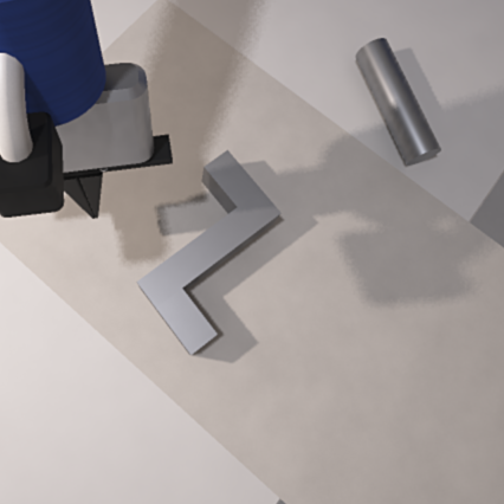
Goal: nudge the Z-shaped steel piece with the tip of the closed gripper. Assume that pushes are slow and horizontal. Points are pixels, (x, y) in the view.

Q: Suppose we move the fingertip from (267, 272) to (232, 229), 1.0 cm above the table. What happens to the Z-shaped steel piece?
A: It slides, and turns counterclockwise by about 20° (seen from above).
